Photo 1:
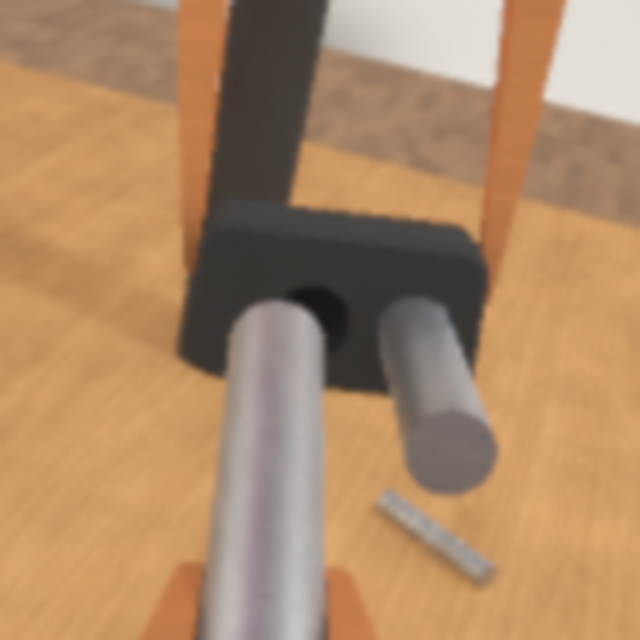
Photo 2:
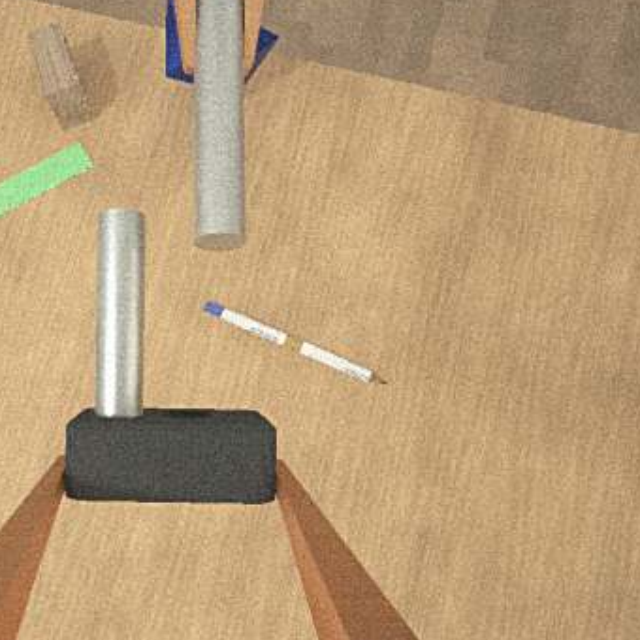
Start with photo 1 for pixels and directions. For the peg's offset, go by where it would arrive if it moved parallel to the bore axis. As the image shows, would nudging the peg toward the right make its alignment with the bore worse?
No
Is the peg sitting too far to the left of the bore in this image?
Yes
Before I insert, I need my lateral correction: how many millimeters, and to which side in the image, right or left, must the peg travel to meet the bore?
6 mm, right
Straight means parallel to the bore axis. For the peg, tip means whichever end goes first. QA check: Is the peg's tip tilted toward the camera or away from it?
The tip is tilted 10.4° toward the camera.
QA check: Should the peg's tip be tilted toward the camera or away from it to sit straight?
The tip should be tilted 10.4° away from the camera.
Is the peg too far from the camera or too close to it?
Too close to the camera, by 11 mm.
